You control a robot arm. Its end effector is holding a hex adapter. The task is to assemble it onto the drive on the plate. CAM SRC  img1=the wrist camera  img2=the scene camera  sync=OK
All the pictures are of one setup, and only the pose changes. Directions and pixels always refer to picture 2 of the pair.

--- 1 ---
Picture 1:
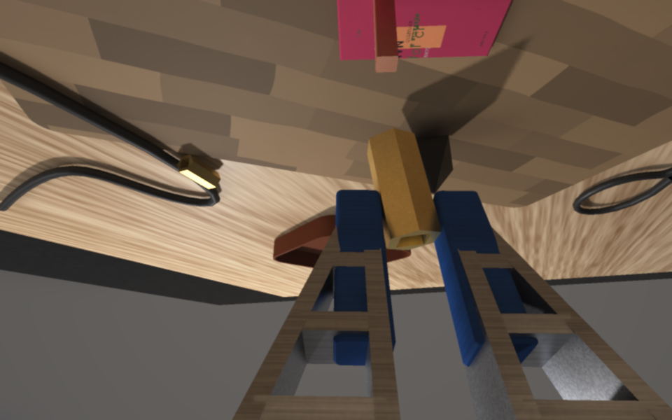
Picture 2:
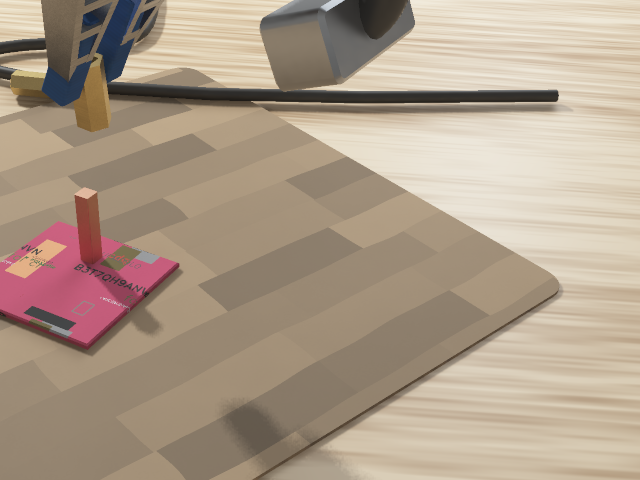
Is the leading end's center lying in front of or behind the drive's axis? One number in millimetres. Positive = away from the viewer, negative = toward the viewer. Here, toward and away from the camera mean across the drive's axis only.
-3
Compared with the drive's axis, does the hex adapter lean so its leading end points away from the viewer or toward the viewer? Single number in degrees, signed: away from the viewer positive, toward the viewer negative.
8.3
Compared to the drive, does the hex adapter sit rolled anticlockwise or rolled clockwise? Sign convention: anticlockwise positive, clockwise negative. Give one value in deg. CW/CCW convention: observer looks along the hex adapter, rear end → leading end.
-2.6
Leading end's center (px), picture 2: [94, 122]

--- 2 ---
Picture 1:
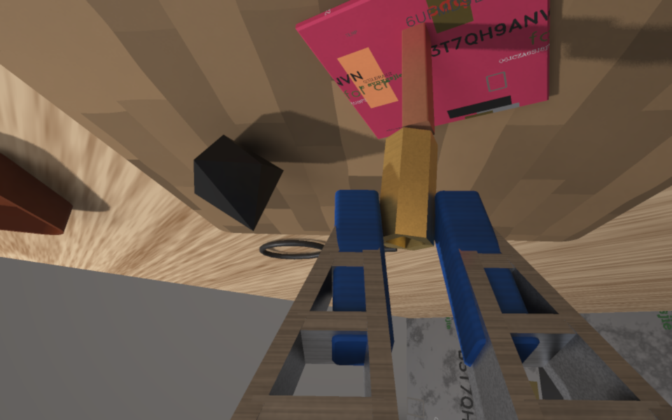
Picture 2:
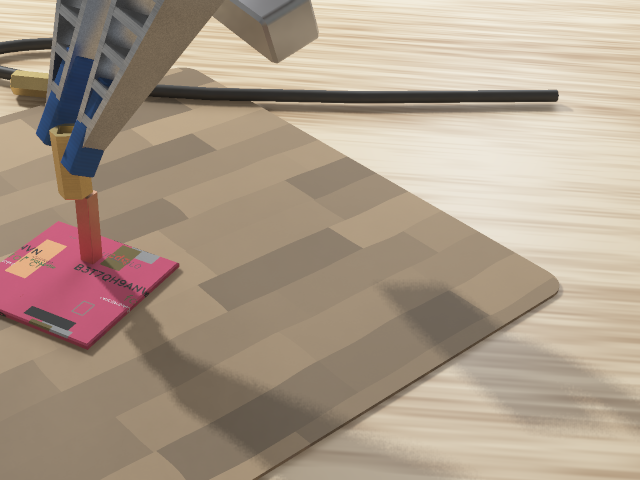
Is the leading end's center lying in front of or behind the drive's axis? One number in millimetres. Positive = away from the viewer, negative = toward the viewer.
0
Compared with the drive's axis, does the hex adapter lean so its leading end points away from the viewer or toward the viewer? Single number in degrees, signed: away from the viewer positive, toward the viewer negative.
-3.3
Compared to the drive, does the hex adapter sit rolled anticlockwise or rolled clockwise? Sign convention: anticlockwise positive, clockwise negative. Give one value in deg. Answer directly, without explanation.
30.1
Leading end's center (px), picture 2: [75, 193]

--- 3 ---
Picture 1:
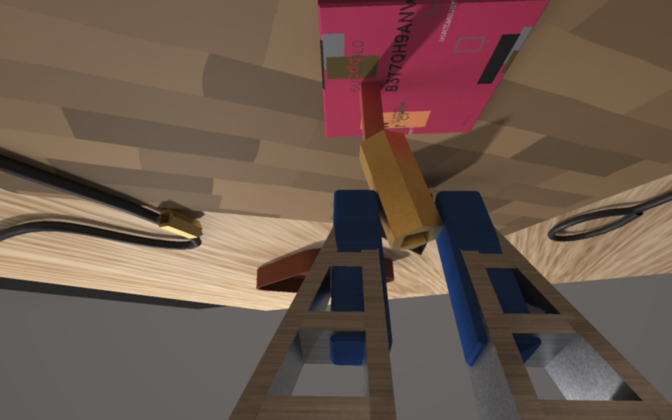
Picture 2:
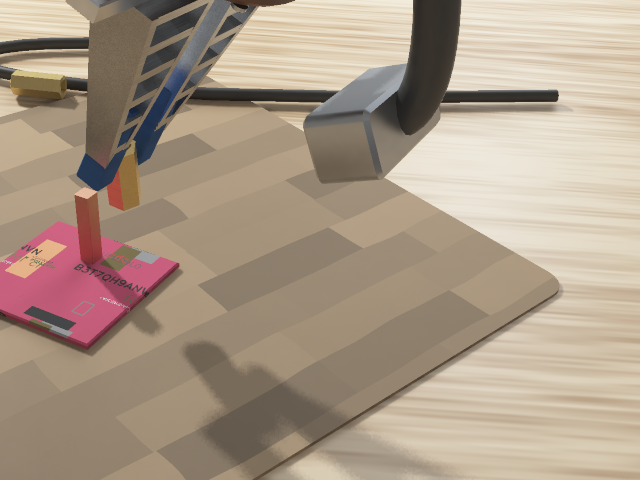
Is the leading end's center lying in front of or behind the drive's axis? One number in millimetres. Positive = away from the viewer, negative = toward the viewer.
-10
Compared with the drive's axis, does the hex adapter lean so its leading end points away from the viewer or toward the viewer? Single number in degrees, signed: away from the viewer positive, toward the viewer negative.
13.3
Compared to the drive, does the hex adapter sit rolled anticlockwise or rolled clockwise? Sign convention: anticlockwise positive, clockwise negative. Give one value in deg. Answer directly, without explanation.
0.0
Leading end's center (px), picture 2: [125, 199]
